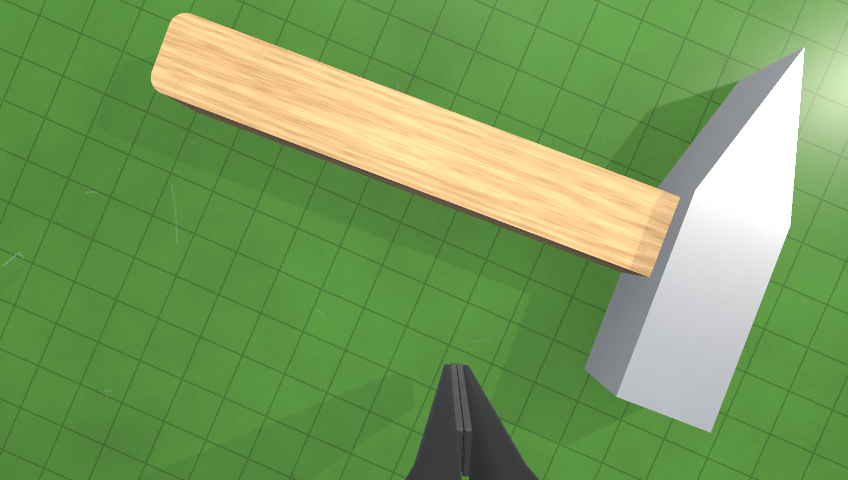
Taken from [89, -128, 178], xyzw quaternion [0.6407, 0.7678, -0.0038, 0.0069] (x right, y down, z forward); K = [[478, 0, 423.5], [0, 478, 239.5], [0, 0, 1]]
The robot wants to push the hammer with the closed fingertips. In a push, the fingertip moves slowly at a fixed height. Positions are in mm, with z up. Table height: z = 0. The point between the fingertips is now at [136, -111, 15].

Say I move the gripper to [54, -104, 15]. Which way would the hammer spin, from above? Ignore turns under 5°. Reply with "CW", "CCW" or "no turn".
CW

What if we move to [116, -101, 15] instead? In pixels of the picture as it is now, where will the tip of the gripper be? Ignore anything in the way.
[494, 329]

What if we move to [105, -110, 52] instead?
[487, 308]

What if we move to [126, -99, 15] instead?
[497, 360]

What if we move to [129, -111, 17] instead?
[459, 363]
